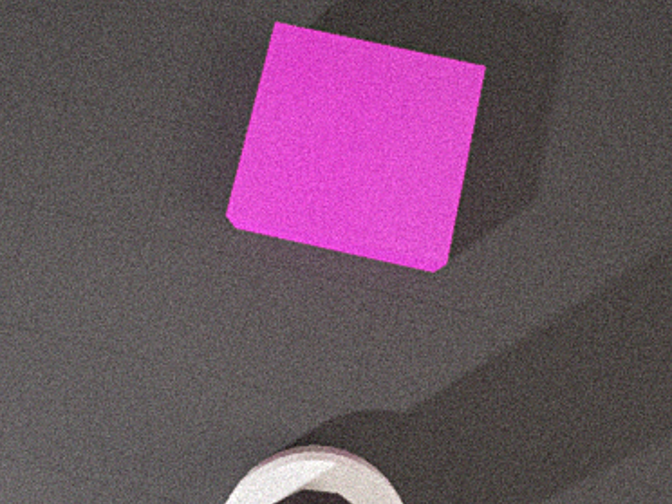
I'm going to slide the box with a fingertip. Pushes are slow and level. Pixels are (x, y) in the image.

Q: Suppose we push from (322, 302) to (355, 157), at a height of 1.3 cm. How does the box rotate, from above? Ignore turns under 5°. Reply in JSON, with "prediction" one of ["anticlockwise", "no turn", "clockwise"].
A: {"prediction": "no turn"}
